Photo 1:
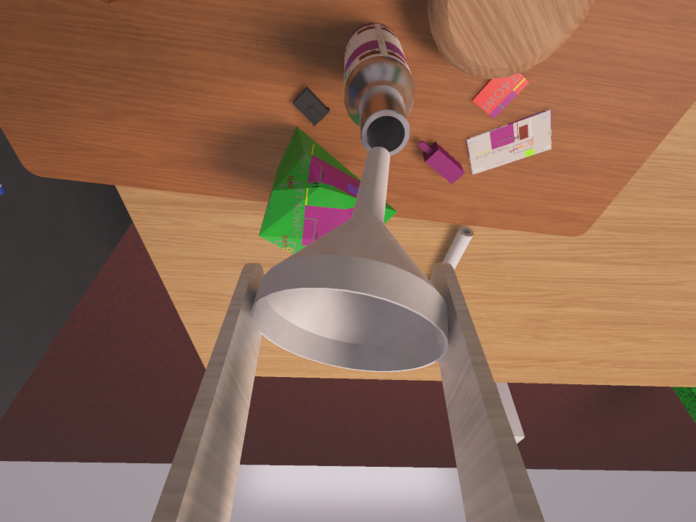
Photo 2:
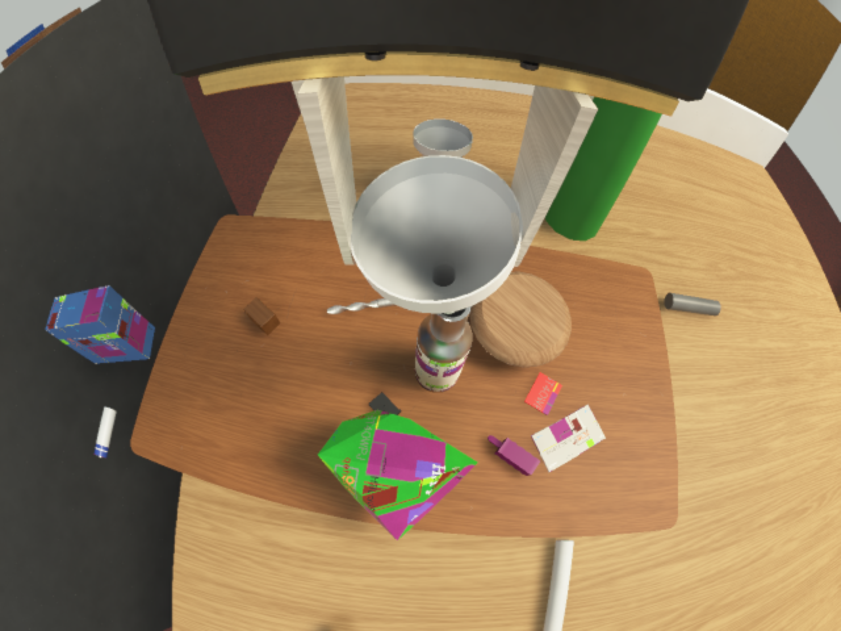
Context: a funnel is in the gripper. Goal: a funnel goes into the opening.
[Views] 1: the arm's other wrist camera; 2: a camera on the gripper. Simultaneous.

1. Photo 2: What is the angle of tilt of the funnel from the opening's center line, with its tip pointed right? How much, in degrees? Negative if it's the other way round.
7
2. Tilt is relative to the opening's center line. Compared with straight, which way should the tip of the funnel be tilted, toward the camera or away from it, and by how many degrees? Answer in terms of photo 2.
Toward the camera, 12°
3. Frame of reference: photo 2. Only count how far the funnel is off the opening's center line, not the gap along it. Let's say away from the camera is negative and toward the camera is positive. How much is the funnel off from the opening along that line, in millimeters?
+6.4 mm
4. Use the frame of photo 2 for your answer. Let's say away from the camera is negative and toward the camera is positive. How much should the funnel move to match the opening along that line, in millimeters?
-6.4 mm
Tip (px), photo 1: x=378, y=156
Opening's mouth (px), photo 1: x=385, y=135
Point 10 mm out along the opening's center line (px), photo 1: x=387, y=145
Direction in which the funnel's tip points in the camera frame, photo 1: [0.16, -0.82, 0.56]
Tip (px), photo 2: x=448, y=305
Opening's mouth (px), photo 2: x=452, y=304
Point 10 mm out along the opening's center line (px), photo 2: x=453, y=295
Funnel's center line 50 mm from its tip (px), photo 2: x=442, y=266
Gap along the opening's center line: 8.5 mm
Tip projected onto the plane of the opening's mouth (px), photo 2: x=447, y=312
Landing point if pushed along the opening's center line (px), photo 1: x=377, y=146
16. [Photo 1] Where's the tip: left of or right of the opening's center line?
Left
